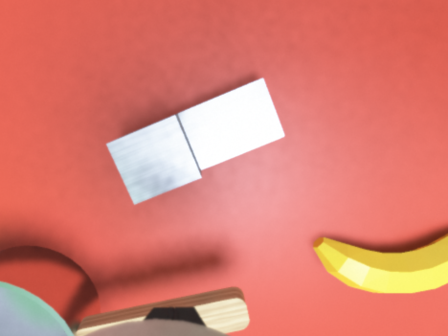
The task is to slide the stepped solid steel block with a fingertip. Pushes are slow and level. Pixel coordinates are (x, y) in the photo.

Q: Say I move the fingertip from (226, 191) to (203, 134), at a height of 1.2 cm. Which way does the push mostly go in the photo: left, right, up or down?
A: up

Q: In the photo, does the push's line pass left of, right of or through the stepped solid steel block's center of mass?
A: Right of it

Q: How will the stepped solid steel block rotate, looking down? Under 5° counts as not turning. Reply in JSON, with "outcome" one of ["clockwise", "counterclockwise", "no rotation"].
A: {"outcome": "counterclockwise"}
